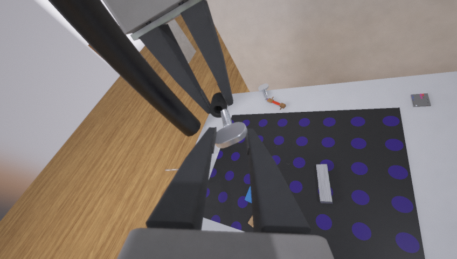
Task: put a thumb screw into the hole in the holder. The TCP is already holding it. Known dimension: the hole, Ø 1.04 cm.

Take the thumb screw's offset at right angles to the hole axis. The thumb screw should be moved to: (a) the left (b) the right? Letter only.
a

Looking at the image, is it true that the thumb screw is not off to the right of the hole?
No

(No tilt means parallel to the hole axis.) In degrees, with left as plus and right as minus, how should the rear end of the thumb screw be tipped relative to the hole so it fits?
+9°

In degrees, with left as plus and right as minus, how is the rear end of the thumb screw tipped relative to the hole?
-9°

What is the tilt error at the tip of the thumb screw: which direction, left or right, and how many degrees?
Left, 9°
